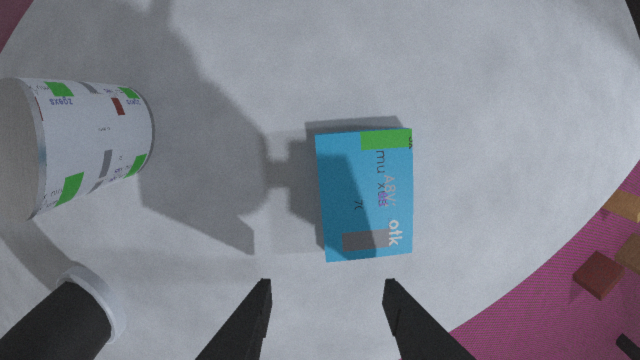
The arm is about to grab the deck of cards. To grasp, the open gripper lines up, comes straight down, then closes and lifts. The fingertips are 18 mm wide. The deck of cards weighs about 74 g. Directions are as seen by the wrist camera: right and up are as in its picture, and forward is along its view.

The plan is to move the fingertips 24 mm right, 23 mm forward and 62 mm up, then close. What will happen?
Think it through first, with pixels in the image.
Open fingertips: (310, 192) and (411, 193)
Their height above the table: 6 mm
Way in: clear.
The fingers overlap it by 12 mm from their tips.
Width at the pads: 63 mm
Once gripped, the pads press on it about 5° from head-on.
Weight: about 74 g
Center of mass: (365, 195), 1 mm horizontally from the middle of where it's gripped
The pads can hold that.
Answer: It's held firmly, and lifts cleanly.

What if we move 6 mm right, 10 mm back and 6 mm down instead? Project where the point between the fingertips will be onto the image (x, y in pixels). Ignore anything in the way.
(338, 307)
